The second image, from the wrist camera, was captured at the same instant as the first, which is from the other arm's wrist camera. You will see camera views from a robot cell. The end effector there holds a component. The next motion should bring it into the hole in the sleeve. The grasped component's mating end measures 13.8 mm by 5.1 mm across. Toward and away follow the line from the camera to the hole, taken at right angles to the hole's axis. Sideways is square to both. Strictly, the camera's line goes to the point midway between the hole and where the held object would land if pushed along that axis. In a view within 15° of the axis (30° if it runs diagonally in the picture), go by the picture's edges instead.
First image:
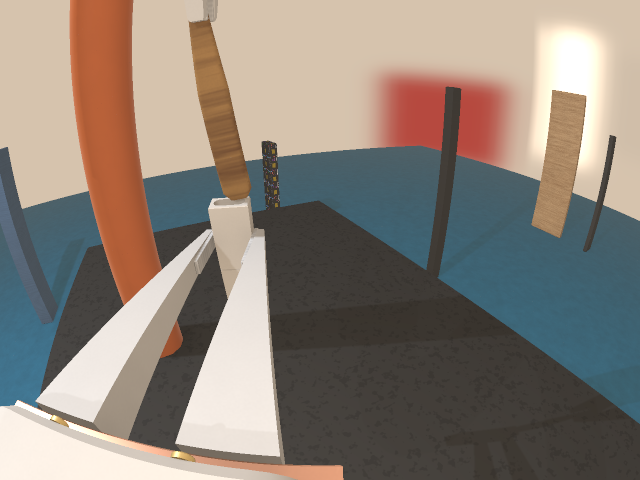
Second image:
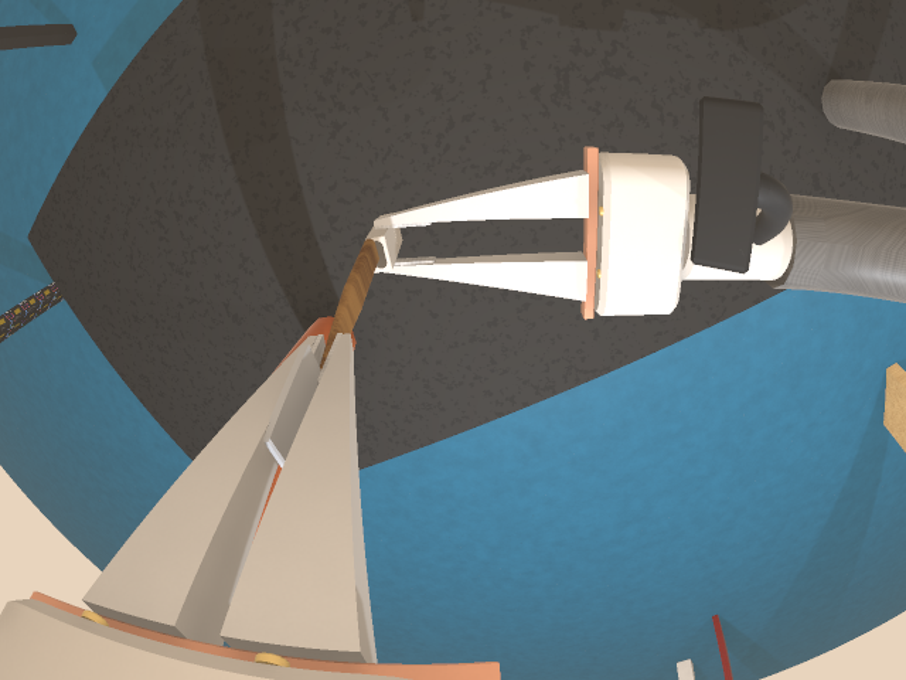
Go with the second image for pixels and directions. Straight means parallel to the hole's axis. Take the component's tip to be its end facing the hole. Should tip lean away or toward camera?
away
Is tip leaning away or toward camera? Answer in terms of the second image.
toward
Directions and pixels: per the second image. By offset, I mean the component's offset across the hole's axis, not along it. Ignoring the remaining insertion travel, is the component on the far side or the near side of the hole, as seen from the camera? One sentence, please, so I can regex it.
It is on the near side.
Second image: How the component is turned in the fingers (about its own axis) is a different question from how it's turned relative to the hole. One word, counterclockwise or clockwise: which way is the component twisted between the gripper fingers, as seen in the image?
counterclockwise
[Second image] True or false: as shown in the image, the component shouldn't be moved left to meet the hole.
True
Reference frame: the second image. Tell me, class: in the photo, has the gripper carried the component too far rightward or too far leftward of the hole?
It has carried it too far leftward.
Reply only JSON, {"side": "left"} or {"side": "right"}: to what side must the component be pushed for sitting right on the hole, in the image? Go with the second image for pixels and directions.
{"side": "right"}
